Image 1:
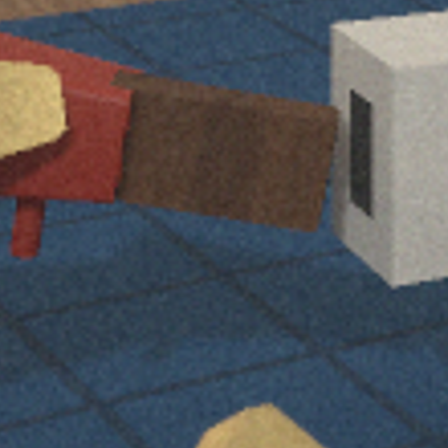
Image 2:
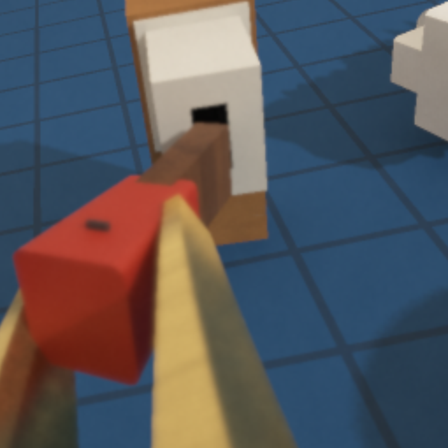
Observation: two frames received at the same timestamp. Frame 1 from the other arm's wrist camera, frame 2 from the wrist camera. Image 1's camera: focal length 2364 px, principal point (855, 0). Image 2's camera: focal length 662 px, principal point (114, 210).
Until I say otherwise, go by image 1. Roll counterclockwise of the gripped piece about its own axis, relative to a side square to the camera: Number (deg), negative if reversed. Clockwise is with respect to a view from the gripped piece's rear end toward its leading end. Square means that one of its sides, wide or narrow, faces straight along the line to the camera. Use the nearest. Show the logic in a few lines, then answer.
Across its leading end, its midline runs from (319, 221) to (338, 118)
Square to the camera, that would run from (318, 225) to (339, 115)
So it's rolled about 19° clockwise
Final answer: -19
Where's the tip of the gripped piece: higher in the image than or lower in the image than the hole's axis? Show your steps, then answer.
Leading end at (329, 170), hole at (361, 153)
Gap along the axis ≈ 3.8 mm
Pushed straight in, it lands at (360, 165)
Its miss has a component of 11.9 px down in the image
Scale that way ≈ 8.7 px/mm
Offset = 11.9 / 8.7 = 1.4 mm
Final answer: Lower
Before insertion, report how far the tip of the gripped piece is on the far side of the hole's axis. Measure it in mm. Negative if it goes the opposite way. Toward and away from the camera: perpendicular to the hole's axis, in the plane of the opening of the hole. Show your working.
Image 1: leading end at (329, 170), hole at (361, 153)
Image 2: leading end at (215, 157), hole at (212, 139)
Let g be the gap along the axis, d the offset away from image 1's camera, and s the offset downward in image 1
s ≈ 1.4 mm
In image 1 it looks 3.8 mm out along the axis: 0.94 g + 0.35 d = 3.8
In image 2 it looks -0.2 mm across the axis (right is positive): -0.97 d + 0.26 s = -0.2
Solving: g = 3.8 mm, d = 0.6 mm
Final answer: 0.6
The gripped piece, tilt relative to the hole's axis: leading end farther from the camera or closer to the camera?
Closer
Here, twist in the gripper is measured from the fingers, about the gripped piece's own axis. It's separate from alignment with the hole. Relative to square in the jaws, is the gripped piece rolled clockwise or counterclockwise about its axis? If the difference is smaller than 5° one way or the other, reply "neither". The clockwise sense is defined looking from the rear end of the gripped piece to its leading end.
Clockwise
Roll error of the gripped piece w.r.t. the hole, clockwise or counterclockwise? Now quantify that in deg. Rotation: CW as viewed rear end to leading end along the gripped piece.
1° clockwise
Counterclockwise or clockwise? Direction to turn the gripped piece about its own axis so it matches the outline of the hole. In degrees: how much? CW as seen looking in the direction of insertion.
1° counterclockwise
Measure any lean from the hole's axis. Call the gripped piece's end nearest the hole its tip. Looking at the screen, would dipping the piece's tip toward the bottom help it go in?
No
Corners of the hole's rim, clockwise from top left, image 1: (350, 88), (372, 104), (371, 219), (350, 200)
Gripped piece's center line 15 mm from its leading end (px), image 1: (195, 148)
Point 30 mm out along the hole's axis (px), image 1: (98, 191)
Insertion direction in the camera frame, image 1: [0.83, -0.10, 0.54]
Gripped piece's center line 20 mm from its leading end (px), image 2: (170, 209)
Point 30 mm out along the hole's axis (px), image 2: (237, 244)
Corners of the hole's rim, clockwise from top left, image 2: (190, 108), (227, 102), (233, 168), (198, 173)
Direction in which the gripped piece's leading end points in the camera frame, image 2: [0.46, -0.46, 0.76]
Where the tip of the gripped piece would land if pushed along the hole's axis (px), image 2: (212, 146)
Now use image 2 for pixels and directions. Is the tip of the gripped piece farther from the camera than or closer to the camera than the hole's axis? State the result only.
Farther
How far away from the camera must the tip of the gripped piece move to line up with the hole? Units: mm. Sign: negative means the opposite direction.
-1.5
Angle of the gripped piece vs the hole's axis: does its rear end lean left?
Yes
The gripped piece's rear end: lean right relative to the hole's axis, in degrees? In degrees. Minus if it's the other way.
-25
